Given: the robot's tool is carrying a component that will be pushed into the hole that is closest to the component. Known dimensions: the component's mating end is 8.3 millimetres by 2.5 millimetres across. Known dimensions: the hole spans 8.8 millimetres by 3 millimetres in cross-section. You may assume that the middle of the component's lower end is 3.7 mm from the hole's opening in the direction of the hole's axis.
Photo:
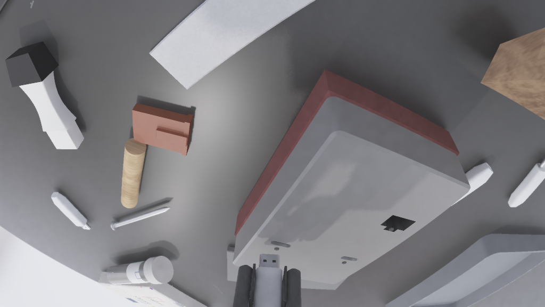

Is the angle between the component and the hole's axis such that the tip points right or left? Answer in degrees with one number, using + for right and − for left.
-1.2

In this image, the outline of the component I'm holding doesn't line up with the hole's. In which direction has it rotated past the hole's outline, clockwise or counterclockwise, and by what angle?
Counterclockwise, 19.6°.

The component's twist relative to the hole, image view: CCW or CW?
CCW

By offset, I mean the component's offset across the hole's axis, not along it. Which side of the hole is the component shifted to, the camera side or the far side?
The far side, 3.1 mm.

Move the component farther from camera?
No

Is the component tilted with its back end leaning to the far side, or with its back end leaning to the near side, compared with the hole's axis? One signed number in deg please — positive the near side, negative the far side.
2.8
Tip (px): (269, 255)
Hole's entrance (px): (280, 244)
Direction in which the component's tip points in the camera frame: [0.04, -0.67, 0.74]
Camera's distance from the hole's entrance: 12.0 cm
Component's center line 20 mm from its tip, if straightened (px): (266, 302)
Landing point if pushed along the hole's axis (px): (270, 247)
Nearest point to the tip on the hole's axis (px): (280, 252)
